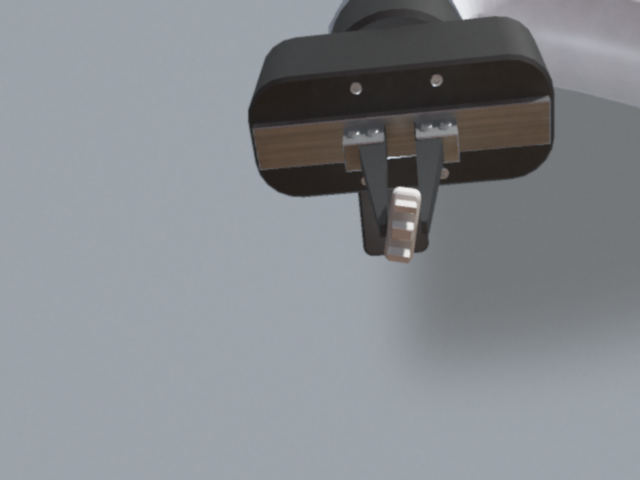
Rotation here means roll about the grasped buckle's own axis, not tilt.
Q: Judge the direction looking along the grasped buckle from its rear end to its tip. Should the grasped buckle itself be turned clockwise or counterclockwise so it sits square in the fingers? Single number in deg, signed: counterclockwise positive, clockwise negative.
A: -12.5
